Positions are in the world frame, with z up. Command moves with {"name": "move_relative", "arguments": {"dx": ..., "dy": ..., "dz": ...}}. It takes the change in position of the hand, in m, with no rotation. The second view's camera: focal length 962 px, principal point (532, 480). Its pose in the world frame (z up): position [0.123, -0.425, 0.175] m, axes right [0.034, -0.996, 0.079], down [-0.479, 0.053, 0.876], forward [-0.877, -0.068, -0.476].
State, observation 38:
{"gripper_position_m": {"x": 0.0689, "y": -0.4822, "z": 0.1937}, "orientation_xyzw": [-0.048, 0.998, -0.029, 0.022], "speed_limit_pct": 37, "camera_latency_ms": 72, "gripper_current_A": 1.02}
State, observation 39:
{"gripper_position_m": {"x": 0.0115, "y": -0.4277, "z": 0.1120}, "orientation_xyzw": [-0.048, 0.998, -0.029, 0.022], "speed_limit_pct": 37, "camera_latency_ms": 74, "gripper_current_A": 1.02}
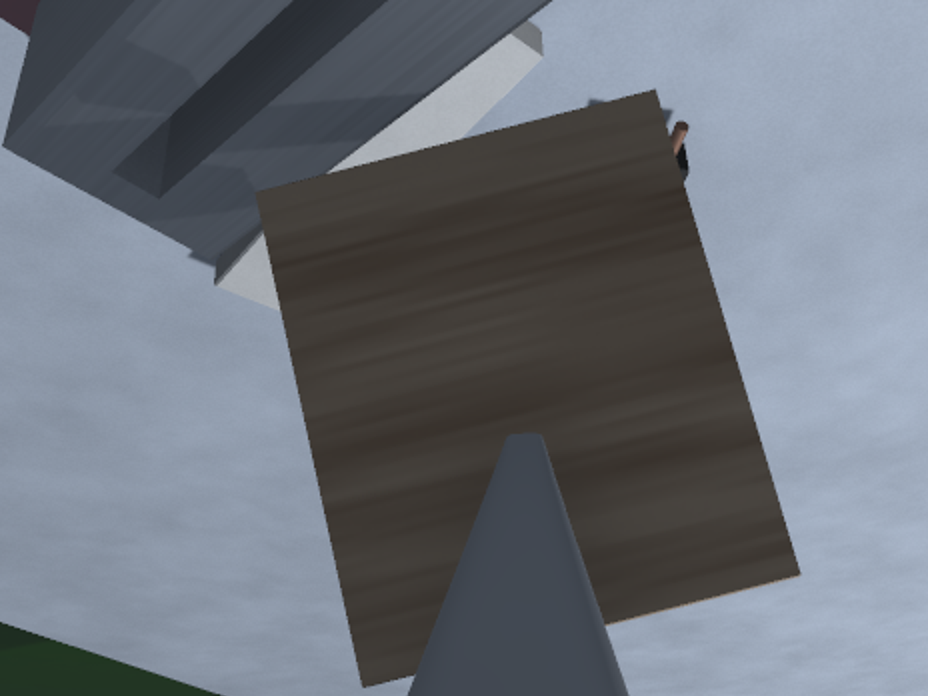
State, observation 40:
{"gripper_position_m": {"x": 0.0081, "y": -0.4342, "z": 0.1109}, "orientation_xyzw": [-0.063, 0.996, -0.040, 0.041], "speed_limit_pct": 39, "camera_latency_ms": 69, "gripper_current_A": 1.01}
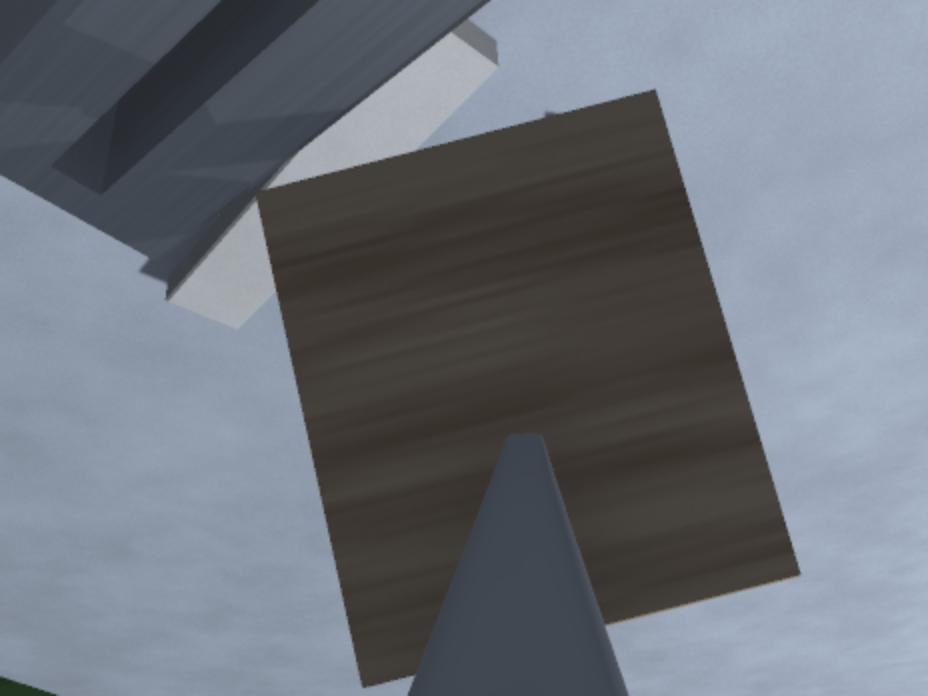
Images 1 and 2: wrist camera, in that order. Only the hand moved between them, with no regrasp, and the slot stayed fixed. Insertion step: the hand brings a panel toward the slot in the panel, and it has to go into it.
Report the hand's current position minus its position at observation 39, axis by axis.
{"x": -0.0034, "y": -0.0065, "z": -0.0011}
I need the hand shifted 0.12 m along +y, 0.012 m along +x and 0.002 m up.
{"name": "move_relative", "arguments": {"dx": 0.0120, "dy": 0.1200, "dz": 0.0020}}
